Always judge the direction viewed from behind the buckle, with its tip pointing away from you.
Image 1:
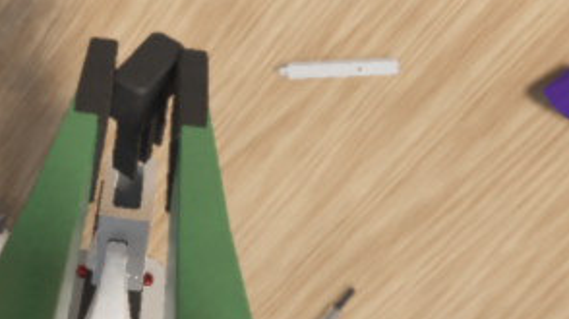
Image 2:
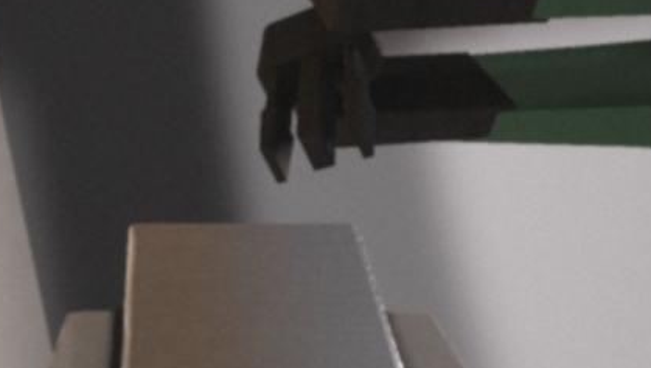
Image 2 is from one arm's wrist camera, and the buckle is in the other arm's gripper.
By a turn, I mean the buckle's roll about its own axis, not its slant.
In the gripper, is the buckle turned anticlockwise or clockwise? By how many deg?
Clockwise, 29°

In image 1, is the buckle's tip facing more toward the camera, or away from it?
Away
